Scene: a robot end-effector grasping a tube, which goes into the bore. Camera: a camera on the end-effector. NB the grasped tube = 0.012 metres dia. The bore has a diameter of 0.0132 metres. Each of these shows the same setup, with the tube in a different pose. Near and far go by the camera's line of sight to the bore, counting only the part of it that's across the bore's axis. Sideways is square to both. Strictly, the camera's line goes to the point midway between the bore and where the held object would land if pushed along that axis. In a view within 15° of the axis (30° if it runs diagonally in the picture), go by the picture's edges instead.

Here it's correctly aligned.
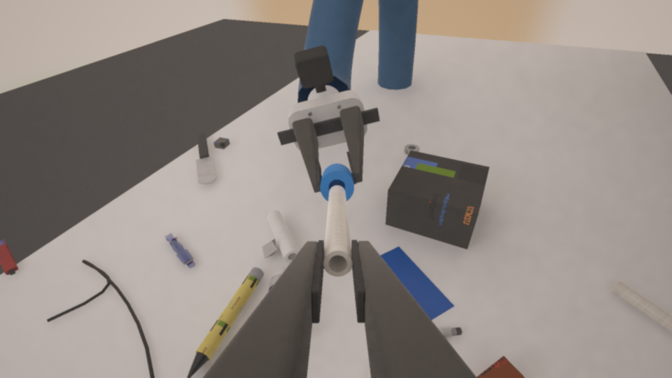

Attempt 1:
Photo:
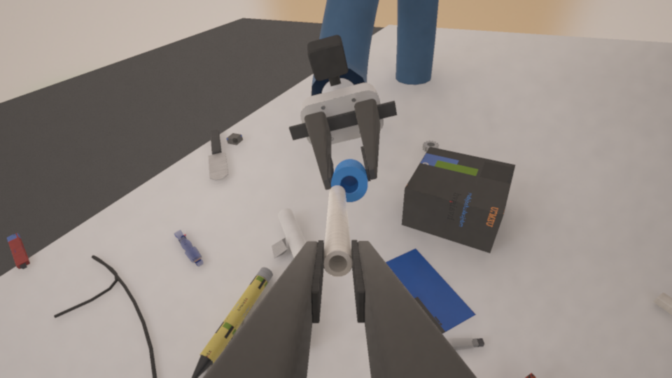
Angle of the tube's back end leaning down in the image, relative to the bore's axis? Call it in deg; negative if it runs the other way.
0
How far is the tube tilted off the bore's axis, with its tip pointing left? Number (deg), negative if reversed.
3
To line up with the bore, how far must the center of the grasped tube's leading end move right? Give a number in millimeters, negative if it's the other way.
8.9
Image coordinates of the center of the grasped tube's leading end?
(337, 193)
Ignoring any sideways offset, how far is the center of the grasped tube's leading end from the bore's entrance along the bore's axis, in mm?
Hard to tell from nearly end-on: probably 0 to 4 mm. A side view would help.

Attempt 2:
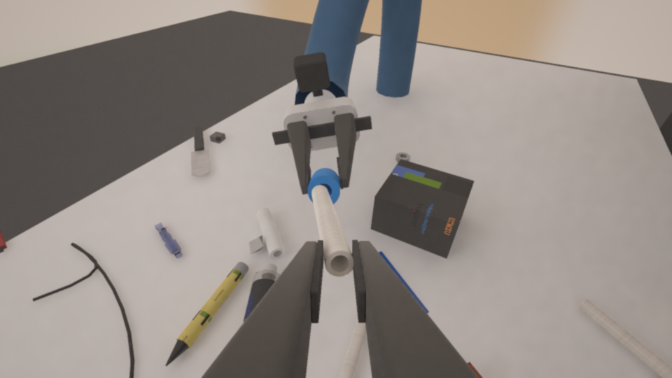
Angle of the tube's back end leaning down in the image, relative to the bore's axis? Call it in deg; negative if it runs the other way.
0
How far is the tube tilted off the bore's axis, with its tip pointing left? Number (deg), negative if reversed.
7
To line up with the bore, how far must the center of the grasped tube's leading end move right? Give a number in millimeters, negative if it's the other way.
1.8
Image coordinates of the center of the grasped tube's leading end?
(319, 193)
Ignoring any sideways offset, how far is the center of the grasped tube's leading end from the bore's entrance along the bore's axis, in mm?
Hard to tell from nearly end-on: probably 6 to 34 mm. A side view would help.

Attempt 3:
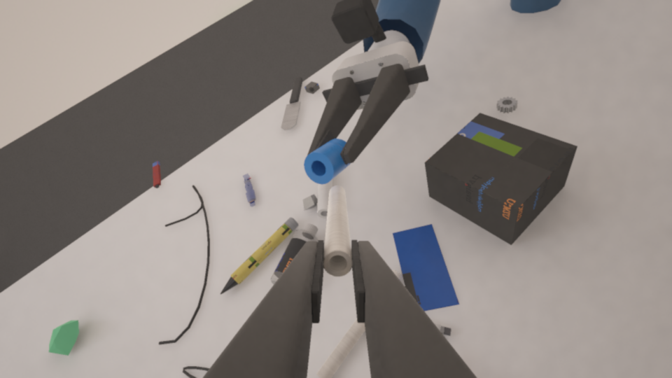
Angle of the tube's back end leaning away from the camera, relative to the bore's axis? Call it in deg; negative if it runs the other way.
-29
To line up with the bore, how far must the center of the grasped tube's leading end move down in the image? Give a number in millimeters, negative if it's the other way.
-23.7
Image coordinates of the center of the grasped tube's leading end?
(337, 193)
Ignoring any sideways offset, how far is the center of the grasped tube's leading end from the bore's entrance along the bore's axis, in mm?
14.9 mm

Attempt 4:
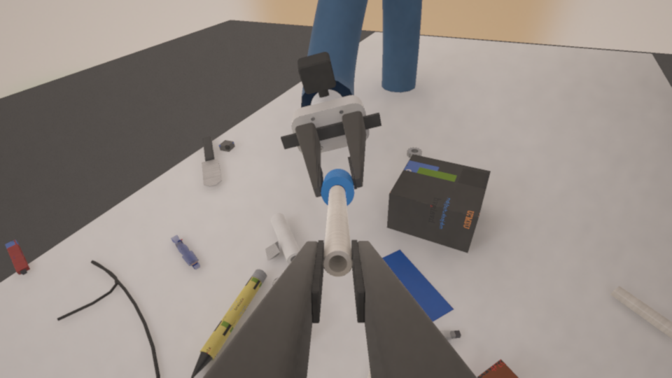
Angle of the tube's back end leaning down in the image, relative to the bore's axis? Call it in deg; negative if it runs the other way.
0
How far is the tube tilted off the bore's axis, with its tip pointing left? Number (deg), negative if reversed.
1
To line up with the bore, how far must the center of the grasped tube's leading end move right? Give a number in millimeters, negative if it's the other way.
0.0
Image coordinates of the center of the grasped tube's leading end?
(337, 193)
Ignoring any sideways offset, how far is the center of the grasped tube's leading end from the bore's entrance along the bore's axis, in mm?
Hard to tell from nearly end-on: probably 0 to 27 mm. A side view would help.

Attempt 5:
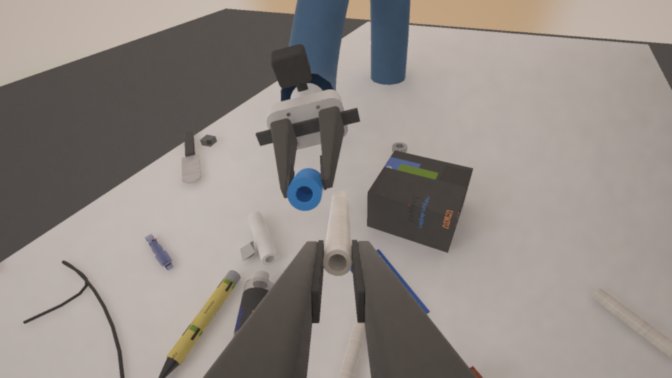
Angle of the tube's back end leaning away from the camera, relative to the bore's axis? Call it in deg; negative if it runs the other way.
-3
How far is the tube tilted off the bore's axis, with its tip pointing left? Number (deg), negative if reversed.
-1
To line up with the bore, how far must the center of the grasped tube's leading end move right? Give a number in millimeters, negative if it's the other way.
-27.2
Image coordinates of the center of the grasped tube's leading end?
(340, 198)
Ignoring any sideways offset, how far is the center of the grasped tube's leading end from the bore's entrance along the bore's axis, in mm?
Hard to tell at this size: probably 0 to 15 mm. A closer look would help.

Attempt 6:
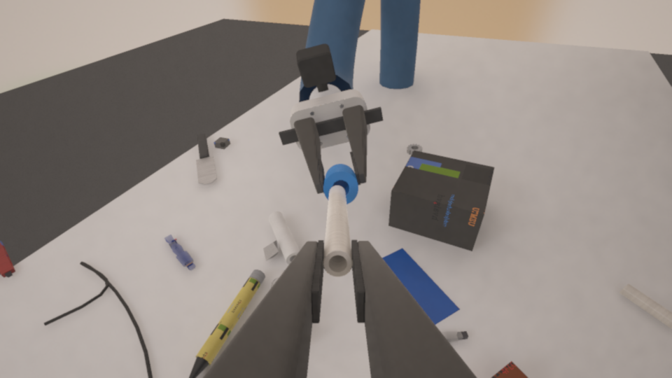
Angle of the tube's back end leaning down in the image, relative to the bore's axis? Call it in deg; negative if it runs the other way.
0
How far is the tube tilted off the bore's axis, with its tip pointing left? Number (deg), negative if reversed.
0
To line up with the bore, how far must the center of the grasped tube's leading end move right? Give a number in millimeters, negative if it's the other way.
2.8
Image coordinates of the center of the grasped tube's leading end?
(337, 193)
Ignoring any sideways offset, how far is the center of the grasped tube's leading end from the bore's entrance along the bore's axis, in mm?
Hard to tell from nearly end-on: probably 0 to 15 mm. A side view would help.
